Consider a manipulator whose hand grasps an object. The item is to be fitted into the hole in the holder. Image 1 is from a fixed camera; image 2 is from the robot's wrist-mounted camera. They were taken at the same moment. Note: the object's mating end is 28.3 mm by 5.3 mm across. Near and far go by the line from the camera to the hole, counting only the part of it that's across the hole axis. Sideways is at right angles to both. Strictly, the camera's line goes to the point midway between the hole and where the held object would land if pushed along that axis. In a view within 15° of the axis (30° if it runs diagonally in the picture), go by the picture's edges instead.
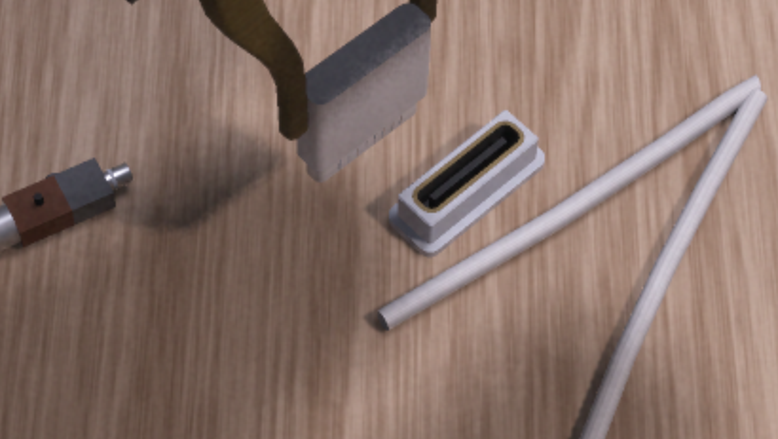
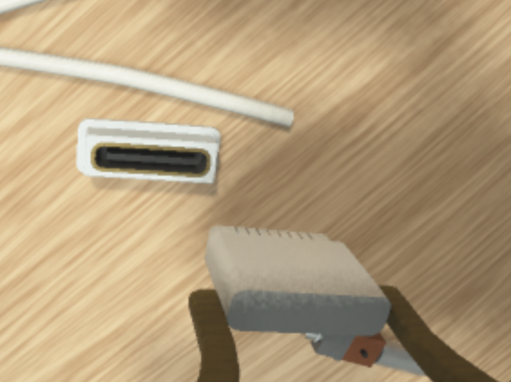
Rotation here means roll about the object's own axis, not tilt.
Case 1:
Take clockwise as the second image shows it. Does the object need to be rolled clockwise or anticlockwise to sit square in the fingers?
anticlockwise
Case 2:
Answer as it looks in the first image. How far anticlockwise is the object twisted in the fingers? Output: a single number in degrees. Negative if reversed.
-4.4
